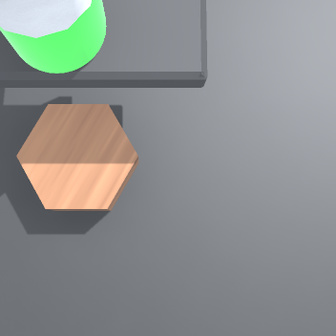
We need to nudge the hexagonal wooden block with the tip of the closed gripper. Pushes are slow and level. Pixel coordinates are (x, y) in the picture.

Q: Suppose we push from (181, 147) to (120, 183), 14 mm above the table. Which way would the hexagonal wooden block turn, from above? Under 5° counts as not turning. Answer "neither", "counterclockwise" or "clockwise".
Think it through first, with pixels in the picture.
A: In the picture, it goes mostly left.
The center of mass is at (80, 159).
The push's line passes below the center of mass.
Pushing left, below the center of mass, turns it clockwise.
Answer: clockwise
